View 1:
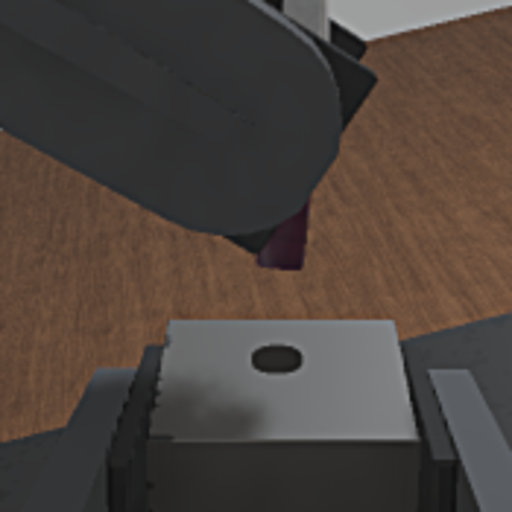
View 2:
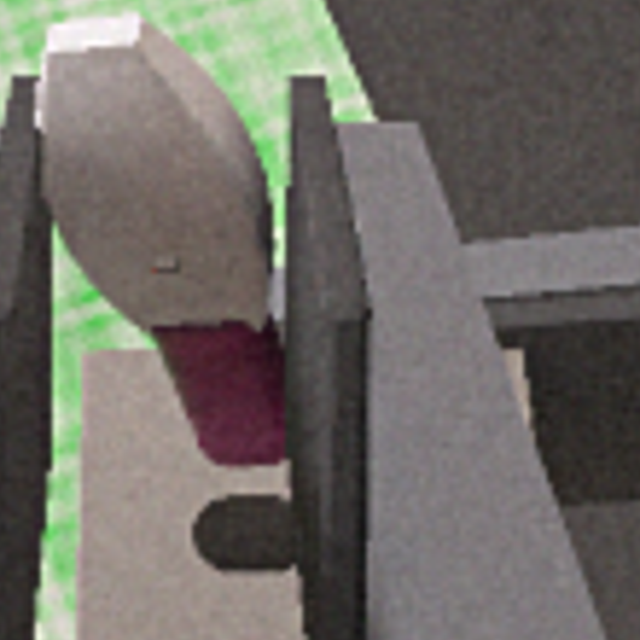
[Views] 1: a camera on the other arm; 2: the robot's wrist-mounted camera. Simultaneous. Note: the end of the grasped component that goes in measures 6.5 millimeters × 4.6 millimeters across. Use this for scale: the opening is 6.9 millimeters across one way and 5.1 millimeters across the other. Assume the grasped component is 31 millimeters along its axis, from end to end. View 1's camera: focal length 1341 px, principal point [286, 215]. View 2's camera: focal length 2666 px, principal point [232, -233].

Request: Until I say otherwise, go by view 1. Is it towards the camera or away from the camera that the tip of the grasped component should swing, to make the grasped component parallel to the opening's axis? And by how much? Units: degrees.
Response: 16° away
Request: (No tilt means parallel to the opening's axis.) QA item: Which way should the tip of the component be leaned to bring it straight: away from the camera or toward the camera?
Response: The tip should be leaned 16° away from the camera.
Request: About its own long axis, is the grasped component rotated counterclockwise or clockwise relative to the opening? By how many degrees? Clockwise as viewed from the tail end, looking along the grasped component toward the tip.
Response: 8° clockwise
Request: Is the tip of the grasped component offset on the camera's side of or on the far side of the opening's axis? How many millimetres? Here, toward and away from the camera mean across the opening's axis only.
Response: 0 mm
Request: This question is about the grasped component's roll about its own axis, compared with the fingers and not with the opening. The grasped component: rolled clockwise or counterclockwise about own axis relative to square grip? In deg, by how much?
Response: 9° clockwise
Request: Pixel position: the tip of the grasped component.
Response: [279, 266]
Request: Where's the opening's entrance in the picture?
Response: [277, 359]
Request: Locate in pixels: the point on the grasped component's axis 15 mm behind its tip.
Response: [295, 114]
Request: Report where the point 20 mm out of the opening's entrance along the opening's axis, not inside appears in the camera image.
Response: [277, 168]
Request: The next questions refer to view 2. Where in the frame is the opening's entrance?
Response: [252, 533]
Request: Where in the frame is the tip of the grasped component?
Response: [256, 433]
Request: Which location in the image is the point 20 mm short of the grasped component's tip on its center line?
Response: [155, 186]
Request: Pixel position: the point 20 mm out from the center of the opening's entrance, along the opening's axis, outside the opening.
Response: [260, 329]
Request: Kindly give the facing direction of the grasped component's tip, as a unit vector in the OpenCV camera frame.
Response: [0.26, 0.77, 0.59]
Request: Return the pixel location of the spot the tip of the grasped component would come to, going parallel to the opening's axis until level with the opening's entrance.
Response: [252, 530]
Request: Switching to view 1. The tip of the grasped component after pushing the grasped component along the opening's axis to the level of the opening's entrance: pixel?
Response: [279, 359]
